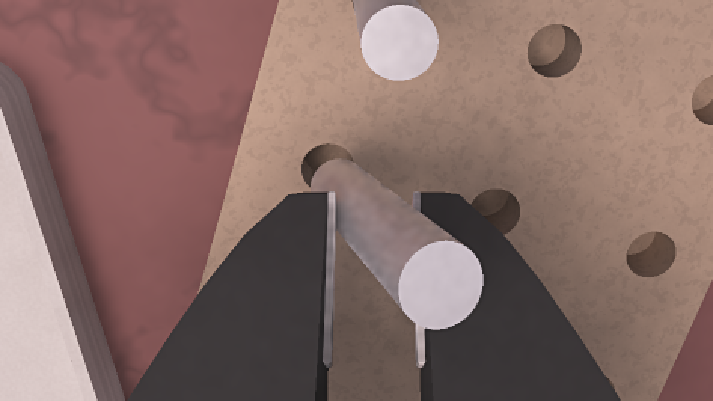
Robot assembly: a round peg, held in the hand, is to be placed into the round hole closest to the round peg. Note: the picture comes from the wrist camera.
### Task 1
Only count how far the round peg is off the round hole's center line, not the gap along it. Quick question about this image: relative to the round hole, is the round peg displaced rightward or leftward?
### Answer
It's displaced rightward.

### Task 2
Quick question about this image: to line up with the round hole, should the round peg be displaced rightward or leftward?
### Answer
It should be displaced leftward.

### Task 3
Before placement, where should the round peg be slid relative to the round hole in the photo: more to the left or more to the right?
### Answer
It should be slid more to the left.

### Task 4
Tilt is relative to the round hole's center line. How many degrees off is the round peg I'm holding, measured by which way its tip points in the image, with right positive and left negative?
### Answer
-13°

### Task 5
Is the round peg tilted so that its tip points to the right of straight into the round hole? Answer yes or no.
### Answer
no

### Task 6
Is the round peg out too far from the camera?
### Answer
No

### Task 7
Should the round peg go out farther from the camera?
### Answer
Yes

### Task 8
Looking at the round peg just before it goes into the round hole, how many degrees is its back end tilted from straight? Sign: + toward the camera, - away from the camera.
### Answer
+10°

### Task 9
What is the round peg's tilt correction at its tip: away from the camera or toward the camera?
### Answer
The tip needs 10° toward the camera.
